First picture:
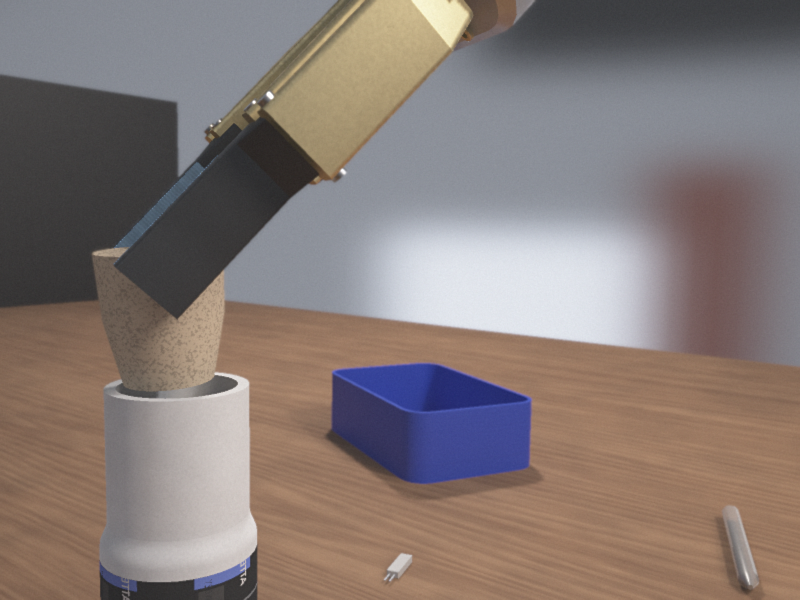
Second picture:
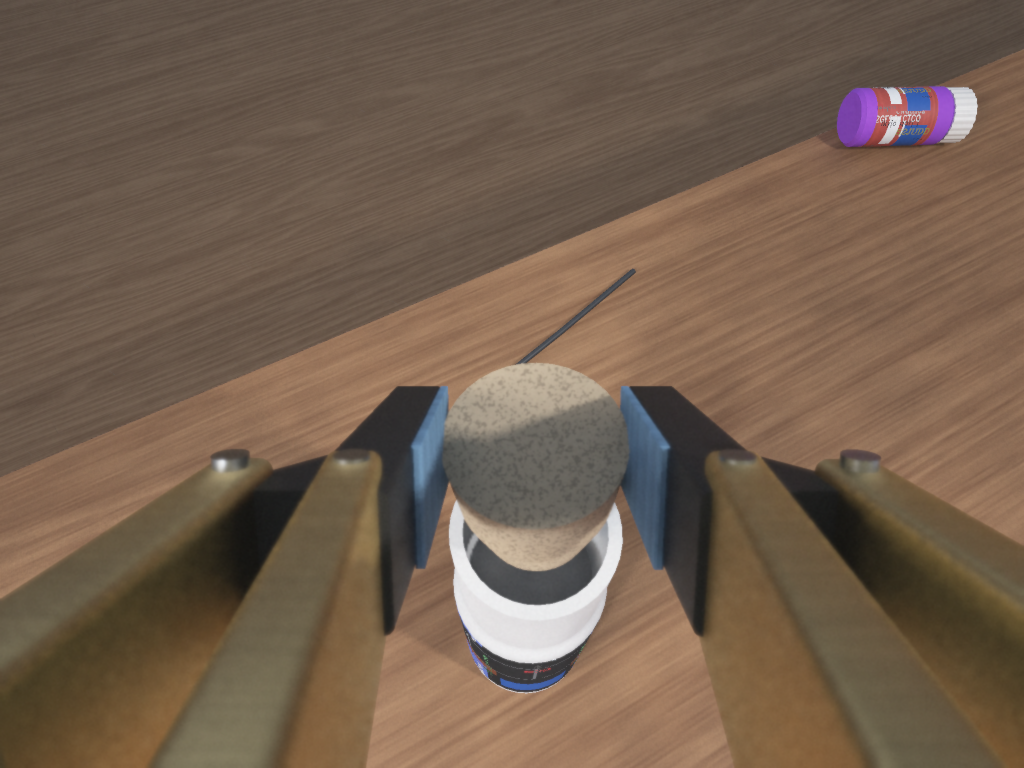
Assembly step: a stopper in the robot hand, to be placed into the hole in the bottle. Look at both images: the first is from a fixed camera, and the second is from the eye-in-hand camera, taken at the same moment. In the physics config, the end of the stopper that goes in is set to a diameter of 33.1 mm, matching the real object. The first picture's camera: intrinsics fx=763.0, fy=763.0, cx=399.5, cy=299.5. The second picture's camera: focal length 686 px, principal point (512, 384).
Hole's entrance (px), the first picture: (178, 385)
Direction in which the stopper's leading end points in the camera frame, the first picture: [0.02, 0.99, 0.17]
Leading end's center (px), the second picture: (536, 517)
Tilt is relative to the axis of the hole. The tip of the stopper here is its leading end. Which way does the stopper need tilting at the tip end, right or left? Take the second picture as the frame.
Left
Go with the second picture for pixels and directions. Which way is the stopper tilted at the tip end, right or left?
Right
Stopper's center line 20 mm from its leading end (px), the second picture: (535, 480)
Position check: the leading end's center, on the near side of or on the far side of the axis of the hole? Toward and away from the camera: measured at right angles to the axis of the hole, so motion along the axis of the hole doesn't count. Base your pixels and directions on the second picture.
Far side
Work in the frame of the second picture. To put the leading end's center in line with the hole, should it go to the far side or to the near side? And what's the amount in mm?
2 mm to the near side
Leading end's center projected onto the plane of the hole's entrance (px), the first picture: (169, 385)
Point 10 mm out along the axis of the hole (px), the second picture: (537, 516)
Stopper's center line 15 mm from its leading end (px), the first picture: (165, 327)
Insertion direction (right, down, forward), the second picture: [0.00, 0.50, 0.87]
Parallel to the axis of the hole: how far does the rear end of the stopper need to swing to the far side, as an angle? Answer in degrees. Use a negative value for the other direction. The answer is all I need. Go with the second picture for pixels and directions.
-3
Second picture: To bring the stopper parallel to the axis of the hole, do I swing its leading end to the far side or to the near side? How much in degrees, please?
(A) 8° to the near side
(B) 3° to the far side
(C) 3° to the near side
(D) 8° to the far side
B
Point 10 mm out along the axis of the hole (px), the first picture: (177, 350)
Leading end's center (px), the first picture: (169, 378)
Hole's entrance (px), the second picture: (535, 530)
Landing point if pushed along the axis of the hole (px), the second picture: (535, 520)
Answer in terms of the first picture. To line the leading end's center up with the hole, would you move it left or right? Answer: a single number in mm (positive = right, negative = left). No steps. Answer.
2
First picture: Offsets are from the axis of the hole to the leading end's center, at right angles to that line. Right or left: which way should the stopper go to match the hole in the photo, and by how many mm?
Right, 2 mm
